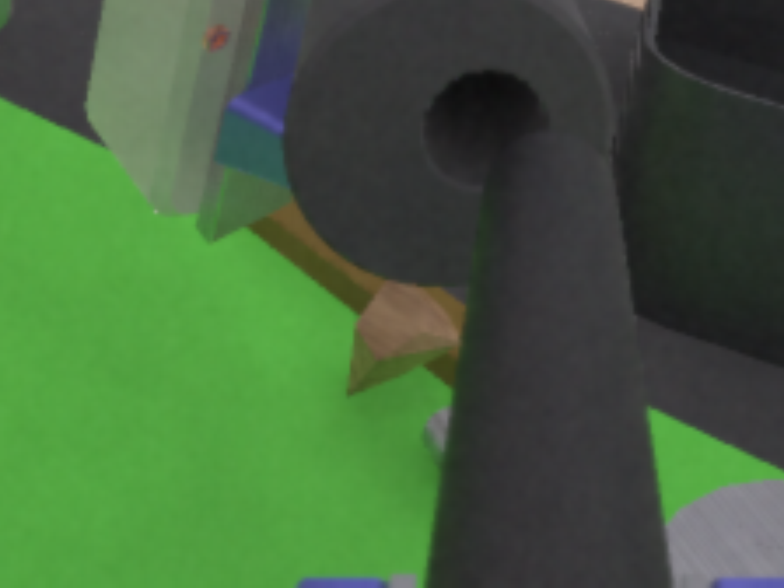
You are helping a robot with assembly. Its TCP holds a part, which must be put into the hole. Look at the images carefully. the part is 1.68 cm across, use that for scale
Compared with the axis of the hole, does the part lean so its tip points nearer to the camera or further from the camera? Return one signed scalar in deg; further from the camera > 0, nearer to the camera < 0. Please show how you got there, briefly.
Tip at (549, 197)
50 mm back along its center line: (548, 502)
If it were straight, that would be at (647, 575)
The difference has a component of 87.8 px nearer to the camera
At about 11.55 px/mm, that's 87.8 / 11.55 = 7.6 mm
Its back end leans asin(7.6 / 50) = 9° that way, so its tip points further from the camera
So: 9
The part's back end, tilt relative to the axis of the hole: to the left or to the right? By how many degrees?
7° left
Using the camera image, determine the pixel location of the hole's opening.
(485, 130)
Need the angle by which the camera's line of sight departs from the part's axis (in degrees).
25
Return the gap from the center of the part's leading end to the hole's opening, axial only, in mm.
19.1
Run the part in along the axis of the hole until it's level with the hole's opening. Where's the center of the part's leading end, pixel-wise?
(529, 121)
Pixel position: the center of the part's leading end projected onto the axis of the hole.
(498, 208)
